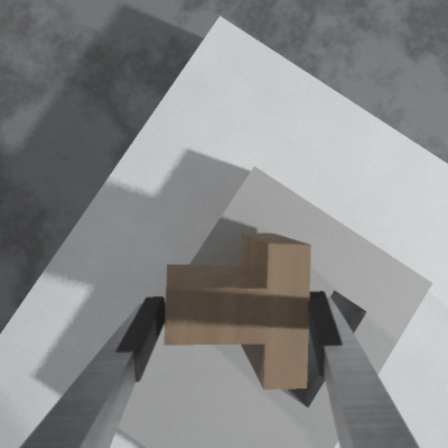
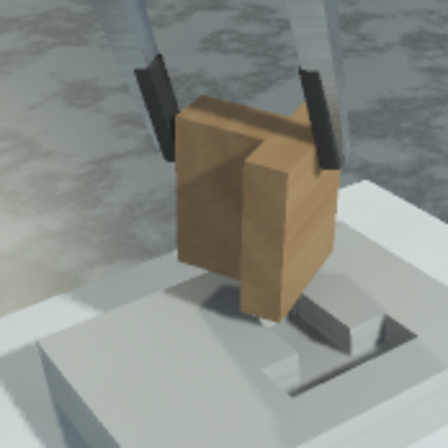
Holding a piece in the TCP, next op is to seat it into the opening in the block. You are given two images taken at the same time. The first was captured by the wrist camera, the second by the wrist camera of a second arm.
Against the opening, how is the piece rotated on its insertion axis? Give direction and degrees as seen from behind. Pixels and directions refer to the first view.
Anticlockwise 31°

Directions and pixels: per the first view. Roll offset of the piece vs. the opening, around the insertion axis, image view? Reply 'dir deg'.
ccw 31

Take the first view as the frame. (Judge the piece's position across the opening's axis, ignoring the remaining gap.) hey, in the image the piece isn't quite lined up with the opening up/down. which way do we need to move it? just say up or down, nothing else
down

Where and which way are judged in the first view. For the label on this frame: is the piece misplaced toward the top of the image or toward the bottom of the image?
Top

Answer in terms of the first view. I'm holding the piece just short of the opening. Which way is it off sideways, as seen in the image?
Left.

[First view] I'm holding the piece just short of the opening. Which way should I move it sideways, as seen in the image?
Right.

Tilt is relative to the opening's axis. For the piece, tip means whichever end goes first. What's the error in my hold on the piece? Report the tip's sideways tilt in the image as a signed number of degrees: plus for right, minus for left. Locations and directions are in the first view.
-8°

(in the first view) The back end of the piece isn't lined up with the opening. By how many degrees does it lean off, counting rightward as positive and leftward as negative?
+8°

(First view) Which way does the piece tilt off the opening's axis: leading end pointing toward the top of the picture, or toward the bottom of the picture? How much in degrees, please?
up, 3 degrees

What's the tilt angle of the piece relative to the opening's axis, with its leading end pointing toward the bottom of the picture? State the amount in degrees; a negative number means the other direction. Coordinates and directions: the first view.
-3

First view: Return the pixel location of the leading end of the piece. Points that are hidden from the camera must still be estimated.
x=220, y=285

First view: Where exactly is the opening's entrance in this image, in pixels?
x=291, y=328

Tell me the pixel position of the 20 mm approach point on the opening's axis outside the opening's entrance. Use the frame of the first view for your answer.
x=298, y=341

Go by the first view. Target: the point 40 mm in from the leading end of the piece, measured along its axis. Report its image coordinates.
x=234, y=309

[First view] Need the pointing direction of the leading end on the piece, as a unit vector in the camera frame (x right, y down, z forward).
[-0.17, 0.04, 0.98]

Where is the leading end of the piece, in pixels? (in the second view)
x=247, y=266

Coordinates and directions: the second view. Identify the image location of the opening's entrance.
x=311, y=330

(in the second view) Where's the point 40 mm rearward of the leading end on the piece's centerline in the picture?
x=251, y=148

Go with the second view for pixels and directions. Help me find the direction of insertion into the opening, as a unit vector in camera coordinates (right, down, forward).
[0.02, 0.85, 0.52]

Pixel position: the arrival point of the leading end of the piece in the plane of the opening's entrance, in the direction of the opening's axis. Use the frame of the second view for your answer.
x=248, y=283

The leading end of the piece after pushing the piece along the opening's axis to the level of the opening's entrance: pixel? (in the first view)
x=220, y=283

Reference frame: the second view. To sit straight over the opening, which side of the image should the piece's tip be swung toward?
Right

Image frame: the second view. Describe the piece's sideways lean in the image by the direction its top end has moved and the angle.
Right, 6°
